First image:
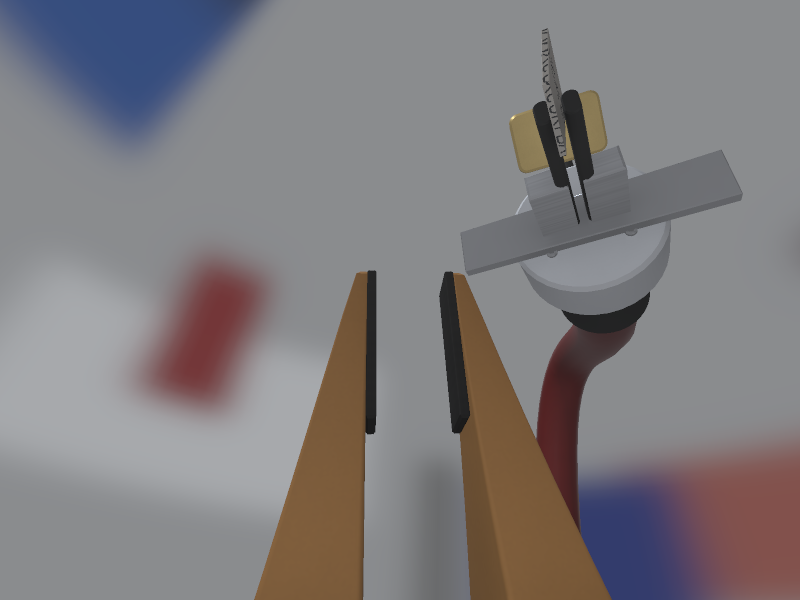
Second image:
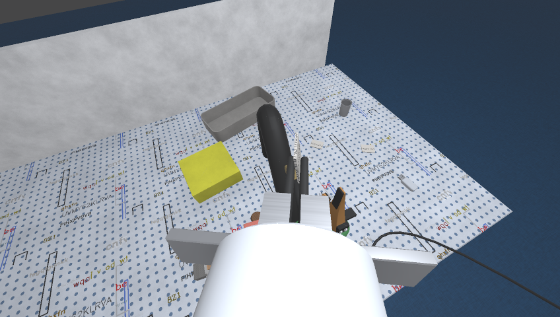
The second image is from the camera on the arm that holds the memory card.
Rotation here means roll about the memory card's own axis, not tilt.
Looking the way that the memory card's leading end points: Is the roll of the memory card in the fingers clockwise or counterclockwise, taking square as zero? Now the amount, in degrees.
9 deg counterclockwise
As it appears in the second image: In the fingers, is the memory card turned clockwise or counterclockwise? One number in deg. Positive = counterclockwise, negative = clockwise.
9
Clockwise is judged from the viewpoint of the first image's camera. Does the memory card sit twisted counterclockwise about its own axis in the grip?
no
